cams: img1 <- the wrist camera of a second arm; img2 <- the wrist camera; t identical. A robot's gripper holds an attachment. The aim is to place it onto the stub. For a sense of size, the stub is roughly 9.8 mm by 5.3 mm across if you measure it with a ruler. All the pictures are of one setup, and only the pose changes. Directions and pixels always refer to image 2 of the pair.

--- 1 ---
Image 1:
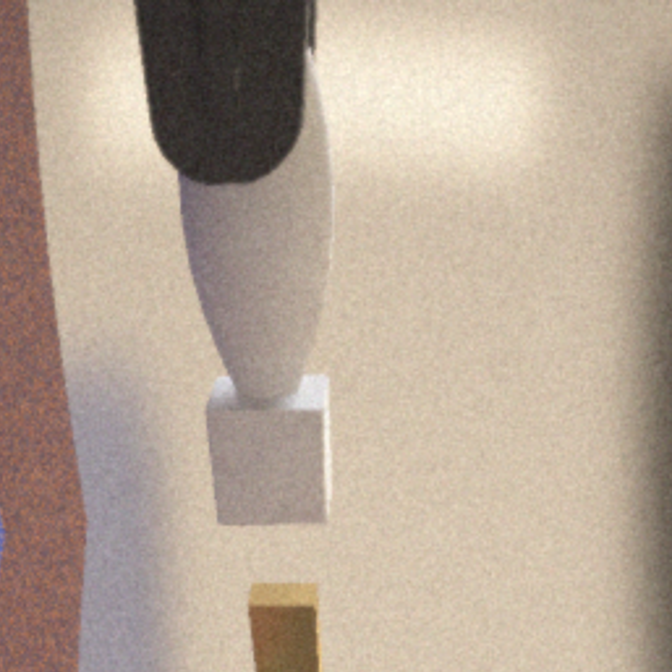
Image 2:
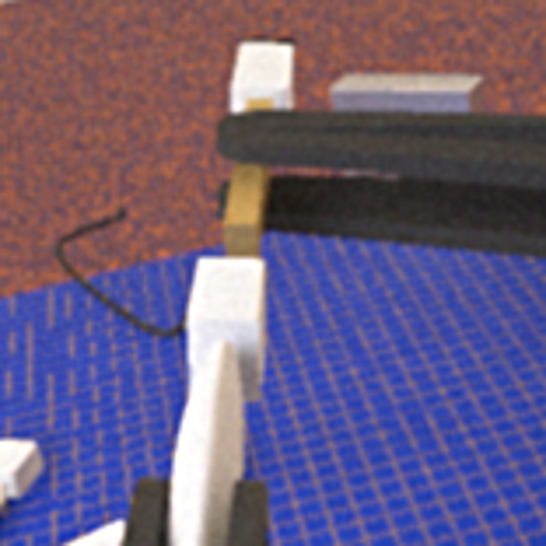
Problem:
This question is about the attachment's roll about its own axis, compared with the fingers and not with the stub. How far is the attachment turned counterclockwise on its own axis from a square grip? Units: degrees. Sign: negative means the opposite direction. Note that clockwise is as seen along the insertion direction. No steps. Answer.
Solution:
0.0
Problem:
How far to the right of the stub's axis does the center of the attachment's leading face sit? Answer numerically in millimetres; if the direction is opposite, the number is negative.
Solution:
0.0
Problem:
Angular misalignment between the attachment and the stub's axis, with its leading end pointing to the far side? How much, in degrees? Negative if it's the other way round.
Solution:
0.0
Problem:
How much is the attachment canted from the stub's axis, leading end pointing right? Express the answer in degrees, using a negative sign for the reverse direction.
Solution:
0.0
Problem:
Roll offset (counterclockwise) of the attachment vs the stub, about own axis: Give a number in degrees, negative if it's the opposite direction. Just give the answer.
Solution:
0.0
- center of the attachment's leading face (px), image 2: [233, 298]
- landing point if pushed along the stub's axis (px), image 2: [240, 249]
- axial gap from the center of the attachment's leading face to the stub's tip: 15.2 mm

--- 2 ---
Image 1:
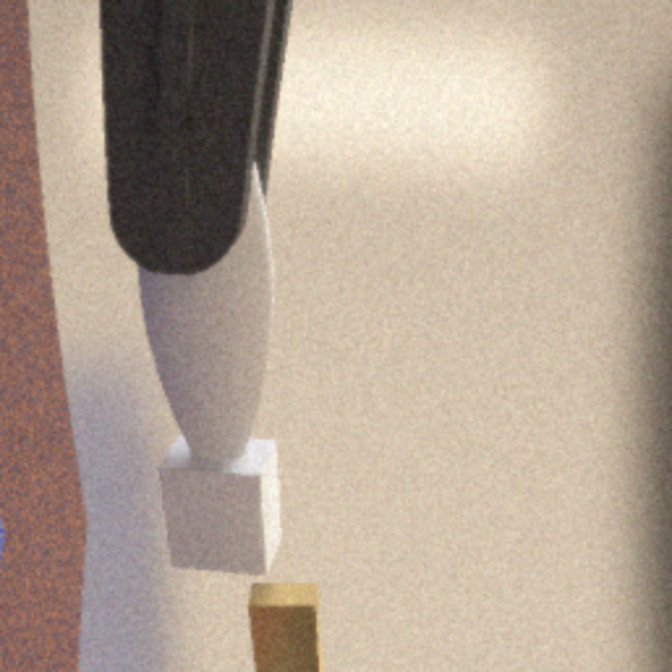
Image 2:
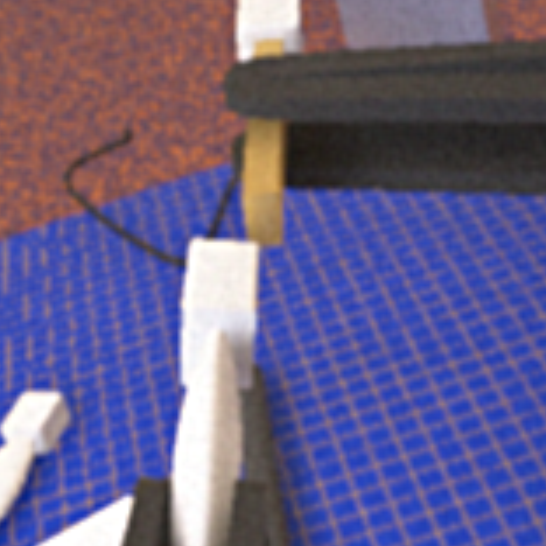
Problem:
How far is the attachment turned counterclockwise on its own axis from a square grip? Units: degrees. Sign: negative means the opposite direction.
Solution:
-3.5
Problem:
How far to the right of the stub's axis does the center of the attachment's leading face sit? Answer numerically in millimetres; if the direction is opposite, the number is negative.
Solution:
-5.3
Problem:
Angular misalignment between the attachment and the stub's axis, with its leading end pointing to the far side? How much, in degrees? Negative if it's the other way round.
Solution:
1.0
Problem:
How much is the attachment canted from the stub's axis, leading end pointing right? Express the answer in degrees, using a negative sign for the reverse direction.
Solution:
0.4
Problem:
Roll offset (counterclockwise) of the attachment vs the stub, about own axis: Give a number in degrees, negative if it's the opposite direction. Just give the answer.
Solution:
-7.6
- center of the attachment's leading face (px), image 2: [224, 279]
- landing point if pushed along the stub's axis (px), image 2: [225, 269]
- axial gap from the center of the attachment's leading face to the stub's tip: 2.7 mm

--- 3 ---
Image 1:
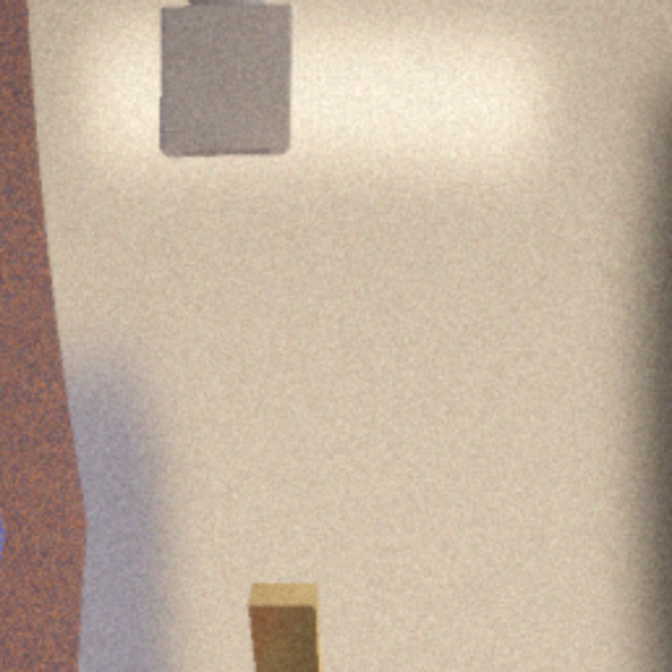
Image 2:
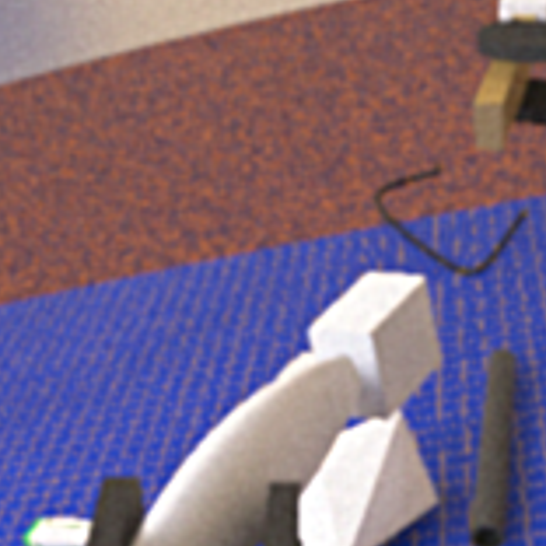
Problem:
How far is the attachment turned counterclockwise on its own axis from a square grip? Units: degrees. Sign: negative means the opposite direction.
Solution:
16.6
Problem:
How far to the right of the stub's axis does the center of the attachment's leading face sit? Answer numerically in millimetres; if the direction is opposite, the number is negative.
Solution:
-0.9
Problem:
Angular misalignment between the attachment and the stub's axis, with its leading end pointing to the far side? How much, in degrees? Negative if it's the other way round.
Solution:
-5.1
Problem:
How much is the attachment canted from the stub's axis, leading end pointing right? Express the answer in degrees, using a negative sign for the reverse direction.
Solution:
14.6
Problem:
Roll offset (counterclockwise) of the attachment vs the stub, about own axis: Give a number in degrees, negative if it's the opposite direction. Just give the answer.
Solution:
9.7
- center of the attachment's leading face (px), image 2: [405, 317]
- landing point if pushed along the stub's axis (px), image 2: [476, 143]
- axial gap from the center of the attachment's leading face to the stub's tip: 62.5 mm
